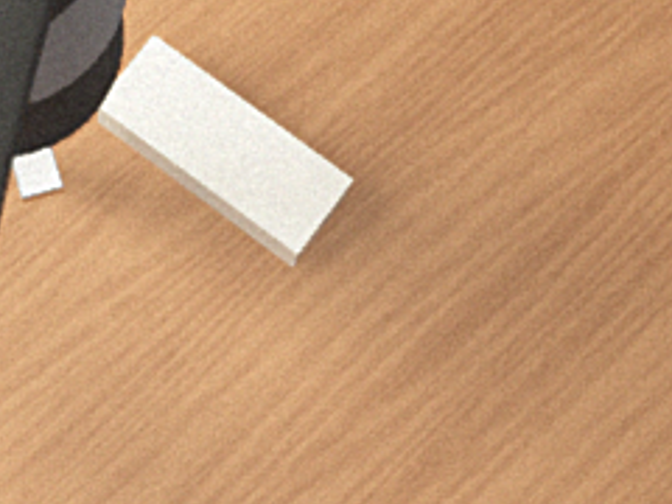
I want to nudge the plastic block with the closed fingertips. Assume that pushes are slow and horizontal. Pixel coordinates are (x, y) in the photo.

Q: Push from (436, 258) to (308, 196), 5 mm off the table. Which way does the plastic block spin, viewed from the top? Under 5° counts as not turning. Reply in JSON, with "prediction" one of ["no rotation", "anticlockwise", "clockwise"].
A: {"prediction": "no rotation"}
